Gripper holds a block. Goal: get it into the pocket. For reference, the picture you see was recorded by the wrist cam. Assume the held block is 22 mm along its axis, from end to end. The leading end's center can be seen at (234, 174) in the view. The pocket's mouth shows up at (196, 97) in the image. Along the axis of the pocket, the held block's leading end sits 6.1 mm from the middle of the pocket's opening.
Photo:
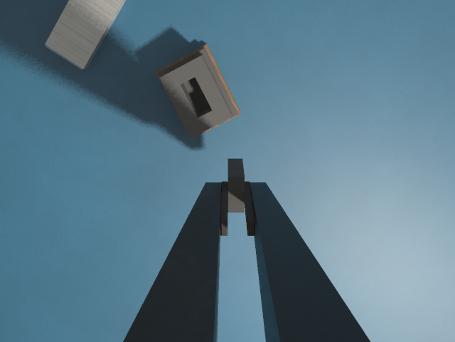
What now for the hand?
Turn the block 27° anticlockwise, as seen from its back end. Move the block 16.2 mm to the left and 31.9 mm toward the top of the picture. Then guide it straight in.
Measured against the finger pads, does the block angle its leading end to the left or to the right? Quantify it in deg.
0°
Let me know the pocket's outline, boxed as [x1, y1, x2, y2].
[180, 76, 212, 117]
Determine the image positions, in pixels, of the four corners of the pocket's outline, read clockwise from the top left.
(180, 84), (194, 76), (212, 110), (197, 117)
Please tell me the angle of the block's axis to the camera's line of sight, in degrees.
20°
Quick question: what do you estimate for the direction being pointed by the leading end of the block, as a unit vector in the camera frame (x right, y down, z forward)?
[0.00, -0.33, 0.94]
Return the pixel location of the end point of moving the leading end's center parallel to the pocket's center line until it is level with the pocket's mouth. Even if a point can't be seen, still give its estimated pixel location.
(234, 170)
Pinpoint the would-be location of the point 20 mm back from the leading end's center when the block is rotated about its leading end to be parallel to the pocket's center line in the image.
(236, 191)
